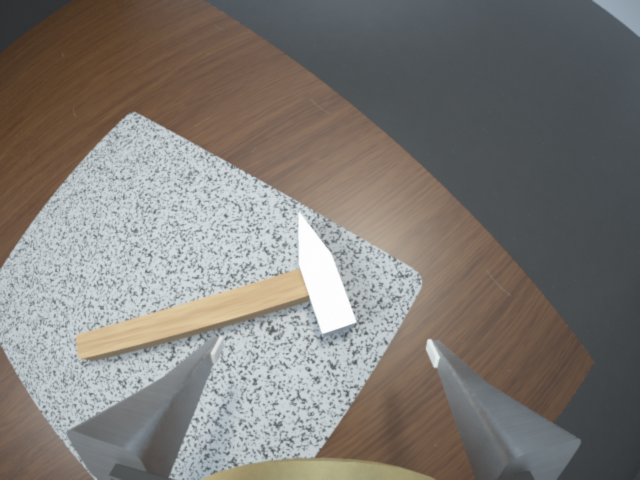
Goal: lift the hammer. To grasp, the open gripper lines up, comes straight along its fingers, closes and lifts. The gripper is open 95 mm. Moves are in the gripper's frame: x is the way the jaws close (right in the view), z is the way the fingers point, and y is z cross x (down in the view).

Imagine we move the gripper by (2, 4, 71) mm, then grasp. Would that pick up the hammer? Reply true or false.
false
